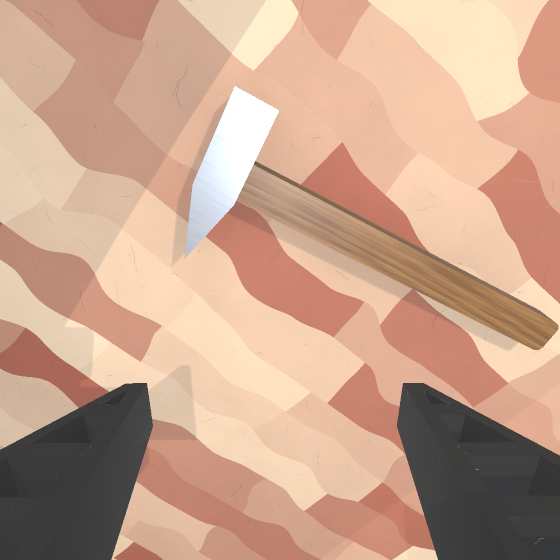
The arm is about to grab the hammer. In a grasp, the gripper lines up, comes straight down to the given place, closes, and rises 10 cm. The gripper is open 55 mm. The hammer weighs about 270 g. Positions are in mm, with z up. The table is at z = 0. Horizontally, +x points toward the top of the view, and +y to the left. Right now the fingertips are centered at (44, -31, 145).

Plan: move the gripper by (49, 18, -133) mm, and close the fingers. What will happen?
It's held firmly, and lifts cleanly.

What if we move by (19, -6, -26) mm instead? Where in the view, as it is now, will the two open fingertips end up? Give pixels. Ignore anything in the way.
(191, 278) and (402, 279)

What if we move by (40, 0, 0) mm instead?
(124, 230) and (424, 231)
